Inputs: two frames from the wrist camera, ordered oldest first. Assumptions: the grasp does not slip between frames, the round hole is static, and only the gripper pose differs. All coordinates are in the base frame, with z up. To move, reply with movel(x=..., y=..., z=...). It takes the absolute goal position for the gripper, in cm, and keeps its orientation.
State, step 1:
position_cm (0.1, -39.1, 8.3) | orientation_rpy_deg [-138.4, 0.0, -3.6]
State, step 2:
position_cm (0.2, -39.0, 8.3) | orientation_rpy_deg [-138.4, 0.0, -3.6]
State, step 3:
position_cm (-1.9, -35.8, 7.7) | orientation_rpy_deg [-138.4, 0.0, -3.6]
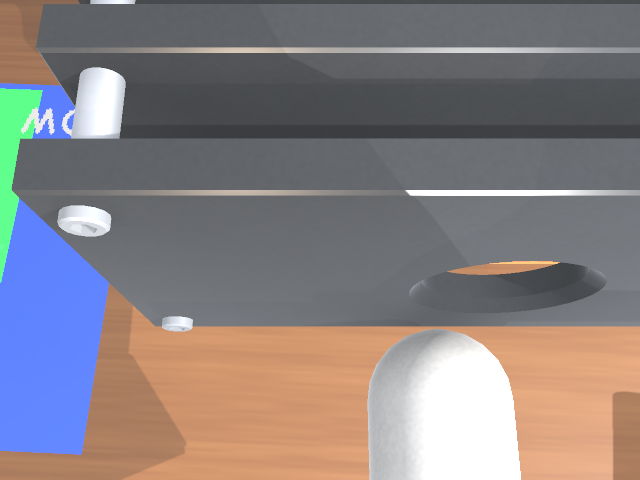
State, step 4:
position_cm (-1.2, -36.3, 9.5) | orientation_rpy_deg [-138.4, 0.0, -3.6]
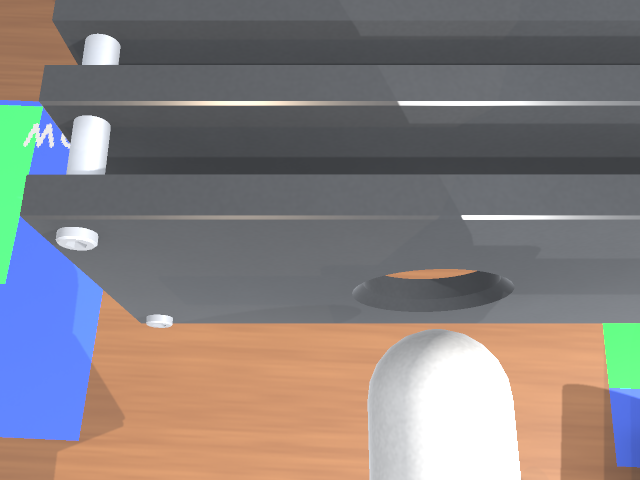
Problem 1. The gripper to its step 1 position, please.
movel(x=0.1, y=-39.1, z=8.3)
